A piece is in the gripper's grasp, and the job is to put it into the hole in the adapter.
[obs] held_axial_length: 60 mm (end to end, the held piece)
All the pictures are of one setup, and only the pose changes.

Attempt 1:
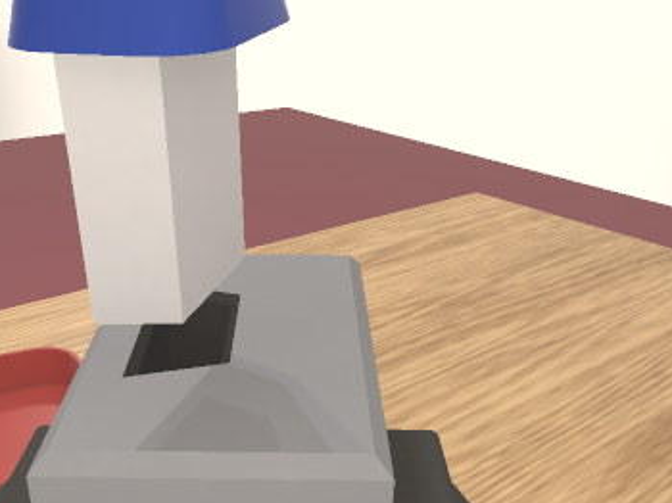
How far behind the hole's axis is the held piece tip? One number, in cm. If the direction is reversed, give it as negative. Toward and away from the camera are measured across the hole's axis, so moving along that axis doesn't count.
-0.71
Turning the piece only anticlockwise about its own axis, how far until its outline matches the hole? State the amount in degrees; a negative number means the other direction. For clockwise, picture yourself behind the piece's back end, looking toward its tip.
+17
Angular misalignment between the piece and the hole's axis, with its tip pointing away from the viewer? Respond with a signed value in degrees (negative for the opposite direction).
+1
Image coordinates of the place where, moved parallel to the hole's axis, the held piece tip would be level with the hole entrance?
(185, 360)
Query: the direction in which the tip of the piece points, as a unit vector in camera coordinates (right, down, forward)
[0.01, 0.83, 0.56]

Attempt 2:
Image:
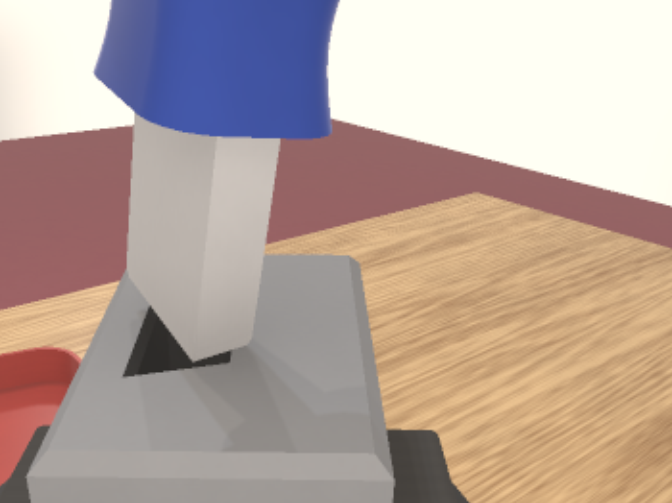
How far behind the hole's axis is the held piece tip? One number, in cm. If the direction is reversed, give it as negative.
0.00
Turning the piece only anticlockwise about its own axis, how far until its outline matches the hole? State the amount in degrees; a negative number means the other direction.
-27
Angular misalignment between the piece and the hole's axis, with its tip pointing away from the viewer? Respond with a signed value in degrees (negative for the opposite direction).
+3
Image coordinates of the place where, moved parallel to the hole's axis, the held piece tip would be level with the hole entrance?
(189, 325)
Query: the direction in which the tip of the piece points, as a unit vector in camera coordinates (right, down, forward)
[-0.15, 0.81, 0.56]

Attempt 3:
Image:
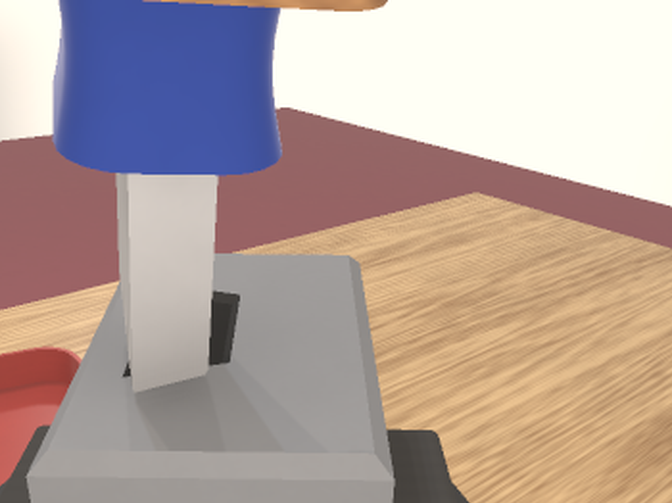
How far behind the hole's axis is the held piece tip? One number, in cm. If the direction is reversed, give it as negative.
-0.43
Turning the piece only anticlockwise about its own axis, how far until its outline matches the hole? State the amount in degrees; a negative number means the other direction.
-13
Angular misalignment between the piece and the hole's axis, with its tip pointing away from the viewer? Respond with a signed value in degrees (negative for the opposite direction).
+10
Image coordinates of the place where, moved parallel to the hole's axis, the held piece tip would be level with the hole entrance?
(163, 347)
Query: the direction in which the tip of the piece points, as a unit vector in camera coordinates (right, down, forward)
[-0.10, 0.74, 0.67]
